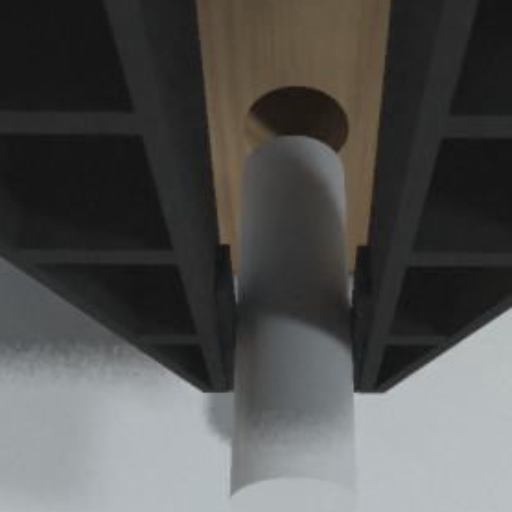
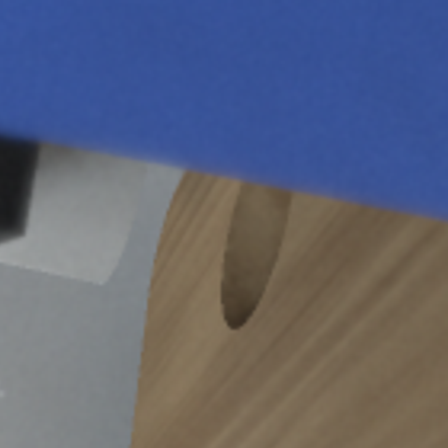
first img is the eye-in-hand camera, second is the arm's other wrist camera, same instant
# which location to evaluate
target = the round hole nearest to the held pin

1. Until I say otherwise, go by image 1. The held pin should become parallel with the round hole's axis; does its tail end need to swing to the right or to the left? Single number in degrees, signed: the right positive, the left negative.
-0.3

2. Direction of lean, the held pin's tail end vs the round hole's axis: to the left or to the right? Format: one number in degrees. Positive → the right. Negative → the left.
0.3

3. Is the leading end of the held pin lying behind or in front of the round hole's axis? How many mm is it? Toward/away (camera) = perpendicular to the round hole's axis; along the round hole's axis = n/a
0.6 mm in front

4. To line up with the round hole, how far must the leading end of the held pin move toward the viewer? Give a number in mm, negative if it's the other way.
-0.6

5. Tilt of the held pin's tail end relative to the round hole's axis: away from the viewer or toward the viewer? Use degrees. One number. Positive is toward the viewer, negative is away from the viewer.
1.6

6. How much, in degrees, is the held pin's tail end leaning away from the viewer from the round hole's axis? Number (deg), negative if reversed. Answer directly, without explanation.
-1.6
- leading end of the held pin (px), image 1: [293, 176]
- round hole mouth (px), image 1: [296, 129]
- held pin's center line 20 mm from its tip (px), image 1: [293, 292]
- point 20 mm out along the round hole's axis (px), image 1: [296, 239]
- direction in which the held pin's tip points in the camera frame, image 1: [-0.01, -0.88, 0.47]
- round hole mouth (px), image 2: [256, 223]
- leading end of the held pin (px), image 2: [123, 185]
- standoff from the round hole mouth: 9.4 mm
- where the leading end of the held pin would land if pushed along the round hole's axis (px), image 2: [259, 213]
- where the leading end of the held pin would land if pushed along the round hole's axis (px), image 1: [293, 126]
